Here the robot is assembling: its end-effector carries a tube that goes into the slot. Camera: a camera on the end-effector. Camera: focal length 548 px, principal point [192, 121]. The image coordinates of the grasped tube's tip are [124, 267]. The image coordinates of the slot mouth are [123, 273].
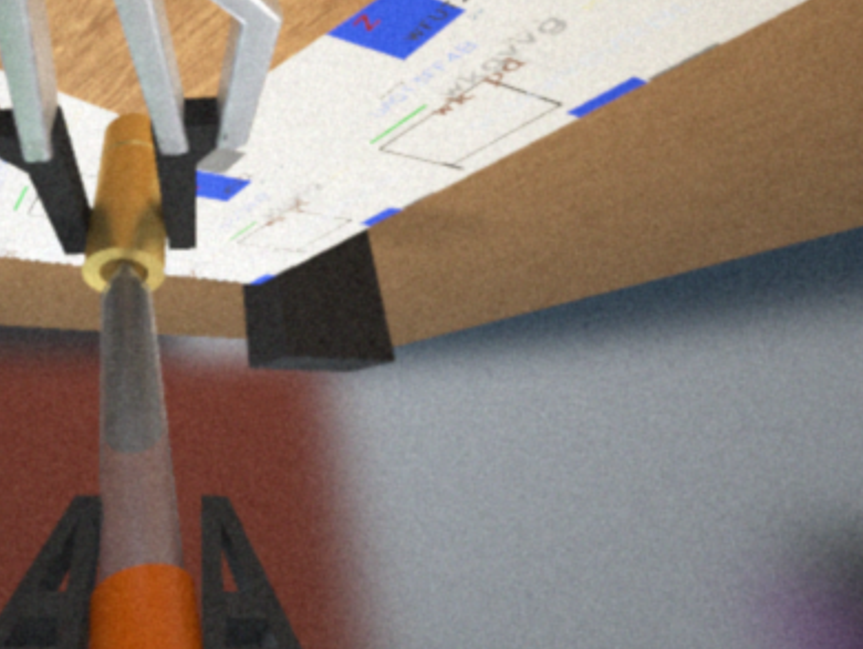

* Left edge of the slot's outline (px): [98, 271]
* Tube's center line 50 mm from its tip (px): [133, 431]
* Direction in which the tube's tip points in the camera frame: [-0.15, -0.40, 0.90]

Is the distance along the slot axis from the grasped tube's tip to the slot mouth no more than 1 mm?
Yes
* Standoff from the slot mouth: 0.6 mm
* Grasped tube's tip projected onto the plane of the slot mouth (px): [124, 266]
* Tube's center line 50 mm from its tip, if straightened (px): [106, 472]

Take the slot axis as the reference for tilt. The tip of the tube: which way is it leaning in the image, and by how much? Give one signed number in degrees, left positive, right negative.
5°

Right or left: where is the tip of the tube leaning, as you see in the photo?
left

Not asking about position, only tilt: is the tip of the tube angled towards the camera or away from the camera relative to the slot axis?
Away

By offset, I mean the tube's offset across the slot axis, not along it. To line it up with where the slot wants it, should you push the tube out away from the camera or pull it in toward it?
Push out

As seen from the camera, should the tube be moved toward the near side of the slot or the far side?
far
